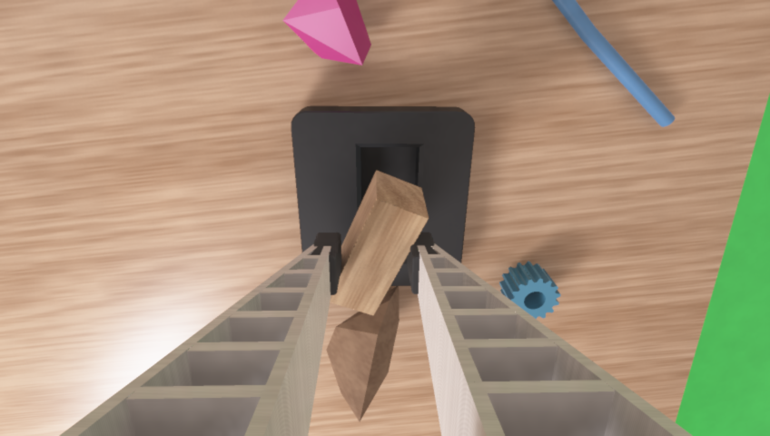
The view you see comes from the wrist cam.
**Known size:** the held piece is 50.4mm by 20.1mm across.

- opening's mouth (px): (389, 207)
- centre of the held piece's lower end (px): (374, 228)
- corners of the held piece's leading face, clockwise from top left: (376, 169), (421, 187), (373, 277), (333, 264)
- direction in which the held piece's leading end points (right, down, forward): [-0.02, -0.50, 0.86]
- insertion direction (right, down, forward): [-0.03, -0.41, 0.91]
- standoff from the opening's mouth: 16 mm
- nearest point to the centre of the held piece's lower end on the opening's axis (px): (390, 222)
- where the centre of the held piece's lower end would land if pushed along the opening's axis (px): (374, 213)

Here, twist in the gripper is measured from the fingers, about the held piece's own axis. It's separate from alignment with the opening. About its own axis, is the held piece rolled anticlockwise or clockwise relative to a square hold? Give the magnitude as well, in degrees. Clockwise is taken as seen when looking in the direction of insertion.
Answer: clockwise, 23°

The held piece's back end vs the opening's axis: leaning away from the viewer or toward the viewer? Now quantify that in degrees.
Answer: away, 6°

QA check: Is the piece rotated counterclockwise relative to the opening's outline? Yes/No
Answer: No

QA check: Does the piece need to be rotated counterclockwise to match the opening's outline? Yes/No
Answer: Yes

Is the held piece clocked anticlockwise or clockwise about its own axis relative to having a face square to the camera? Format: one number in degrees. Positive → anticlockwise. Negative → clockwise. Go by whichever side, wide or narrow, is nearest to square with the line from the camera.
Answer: -23

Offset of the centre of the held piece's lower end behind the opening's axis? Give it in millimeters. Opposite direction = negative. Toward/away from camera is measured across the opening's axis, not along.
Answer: 2

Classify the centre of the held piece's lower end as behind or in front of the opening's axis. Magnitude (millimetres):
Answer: behind, 2 mm

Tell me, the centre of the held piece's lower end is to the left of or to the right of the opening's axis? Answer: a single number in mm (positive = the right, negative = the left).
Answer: -7

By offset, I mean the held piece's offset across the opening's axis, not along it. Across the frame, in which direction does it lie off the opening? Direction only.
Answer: left
